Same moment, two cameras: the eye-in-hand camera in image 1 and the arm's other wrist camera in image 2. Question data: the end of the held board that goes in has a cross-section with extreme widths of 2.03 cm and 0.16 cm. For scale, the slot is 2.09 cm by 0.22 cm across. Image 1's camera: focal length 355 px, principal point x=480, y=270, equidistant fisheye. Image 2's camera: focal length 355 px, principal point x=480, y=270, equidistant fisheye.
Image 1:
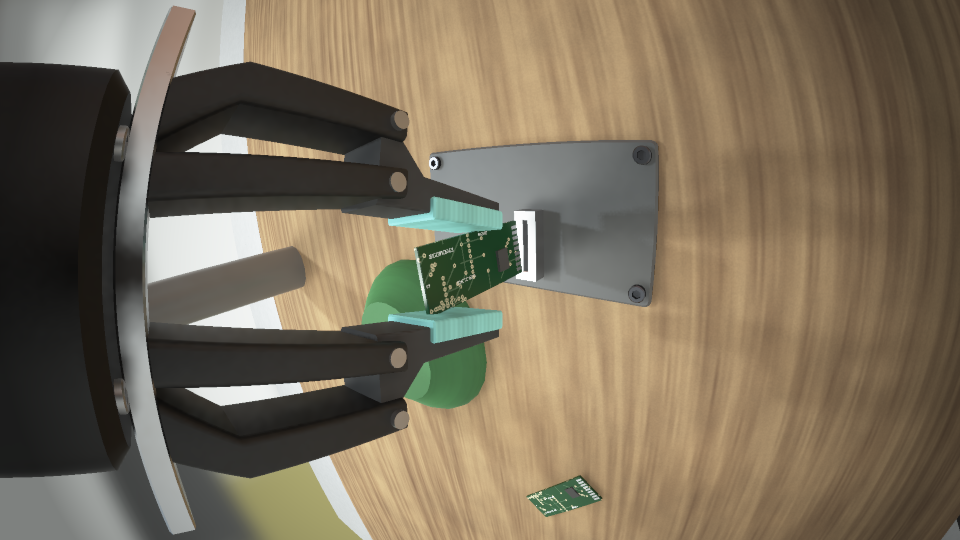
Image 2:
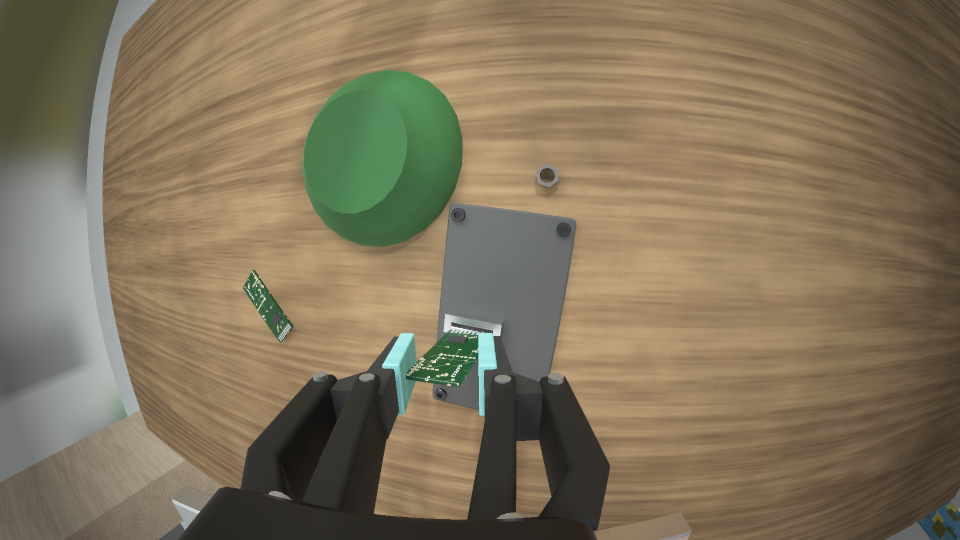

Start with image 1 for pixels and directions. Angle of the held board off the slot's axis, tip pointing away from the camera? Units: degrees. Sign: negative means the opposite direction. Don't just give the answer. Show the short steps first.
If it were straight, the held board would be seen about 34° from end-on
It's seen about 34° from end-on
Its tail end leans 34 - 34 = 0°
Final answer: 0
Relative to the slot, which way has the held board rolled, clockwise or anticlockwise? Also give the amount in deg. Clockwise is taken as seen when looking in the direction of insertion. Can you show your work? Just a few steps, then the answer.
Across its tip, its midline runs from x=514, y=220 to x=521, y=272
Matched to the slot, that would run from x=516, y=220 to x=518, y=271
So it's rolled about 7° anticlockwise
Final answer: anticlockwise, 7 deg
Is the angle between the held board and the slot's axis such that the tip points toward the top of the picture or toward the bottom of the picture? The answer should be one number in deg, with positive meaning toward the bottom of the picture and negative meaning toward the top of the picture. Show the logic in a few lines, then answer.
Tip at x=517, y=246
50 mm back along its center line: x=424, y=282
If it were straight, that would be at x=423, y=282
The difference has a component of 0.7 px toward the bottom of the picture
At about 3.58 px/mm, that's 0.7 / 3.58 = 0.2 mm
Its tail end leans asin(0.2 / 50) = 0° that way
Final answer: 0
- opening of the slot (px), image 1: x=525, y=246
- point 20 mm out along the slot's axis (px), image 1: x=496, y=257
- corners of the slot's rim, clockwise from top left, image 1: x=522, y=220, x=527, y=220, x=528, y=271, x=523, y=271
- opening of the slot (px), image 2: x=471, y=328
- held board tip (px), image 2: x=470, y=332
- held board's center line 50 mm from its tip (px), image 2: x=431, y=380
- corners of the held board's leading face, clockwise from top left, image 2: x=450, y=329, x=492, y=333, x=492, y=336, x=450, y=332
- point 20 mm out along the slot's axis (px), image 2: x=459, y=343
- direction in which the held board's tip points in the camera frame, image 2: [0.25, -0.16, 0.96]
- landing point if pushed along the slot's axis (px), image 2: x=473, y=329
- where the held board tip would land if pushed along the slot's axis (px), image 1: x=525, y=243
